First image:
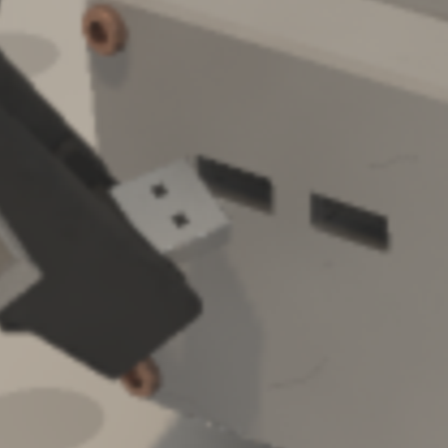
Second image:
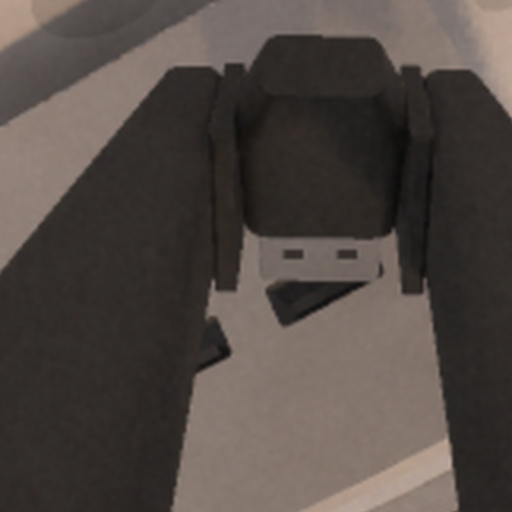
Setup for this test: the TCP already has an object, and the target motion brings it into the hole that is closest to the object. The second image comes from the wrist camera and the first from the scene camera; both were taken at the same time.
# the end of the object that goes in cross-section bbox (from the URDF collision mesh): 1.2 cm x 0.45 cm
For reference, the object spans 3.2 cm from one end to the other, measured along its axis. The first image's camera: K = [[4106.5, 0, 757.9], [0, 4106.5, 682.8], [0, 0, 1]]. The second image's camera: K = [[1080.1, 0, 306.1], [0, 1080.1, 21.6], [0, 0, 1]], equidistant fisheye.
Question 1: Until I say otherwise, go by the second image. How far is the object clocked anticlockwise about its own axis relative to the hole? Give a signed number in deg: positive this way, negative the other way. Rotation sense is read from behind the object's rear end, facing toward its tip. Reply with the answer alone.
-24

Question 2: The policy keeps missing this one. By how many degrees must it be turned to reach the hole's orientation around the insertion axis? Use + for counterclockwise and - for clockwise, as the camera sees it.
24°

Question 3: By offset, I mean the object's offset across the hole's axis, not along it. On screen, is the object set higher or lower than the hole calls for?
higher

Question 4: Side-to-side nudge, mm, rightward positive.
-0.7 mm

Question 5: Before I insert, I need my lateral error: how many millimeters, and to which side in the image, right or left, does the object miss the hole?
0.7 mm, right

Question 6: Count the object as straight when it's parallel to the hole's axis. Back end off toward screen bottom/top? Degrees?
Toward screen top, 16°

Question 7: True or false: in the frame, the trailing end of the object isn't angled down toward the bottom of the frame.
True

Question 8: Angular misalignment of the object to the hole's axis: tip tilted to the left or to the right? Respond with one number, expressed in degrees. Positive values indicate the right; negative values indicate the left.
-16

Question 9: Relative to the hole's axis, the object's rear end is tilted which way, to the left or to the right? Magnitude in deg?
right, 16 deg
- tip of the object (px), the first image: (208, 199)
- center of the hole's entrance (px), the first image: (235, 184)
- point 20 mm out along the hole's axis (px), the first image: (131, 245)
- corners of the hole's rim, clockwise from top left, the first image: (195, 153), (272, 178), (274, 215), (198, 190)
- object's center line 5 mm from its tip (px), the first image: (174, 214)
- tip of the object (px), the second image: (319, 263)
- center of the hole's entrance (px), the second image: (324, 281)
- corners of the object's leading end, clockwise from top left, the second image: (263, 243), (377, 245), (377, 282), (261, 280)
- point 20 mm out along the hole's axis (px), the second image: (263, 235)
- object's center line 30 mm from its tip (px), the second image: (322, 79)
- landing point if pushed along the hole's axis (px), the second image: (330, 271)
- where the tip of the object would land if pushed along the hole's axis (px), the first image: (229, 187)

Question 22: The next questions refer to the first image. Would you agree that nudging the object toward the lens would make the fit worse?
No

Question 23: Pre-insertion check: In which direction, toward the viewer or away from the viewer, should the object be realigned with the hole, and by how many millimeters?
Toward the viewer, 1.2 mm
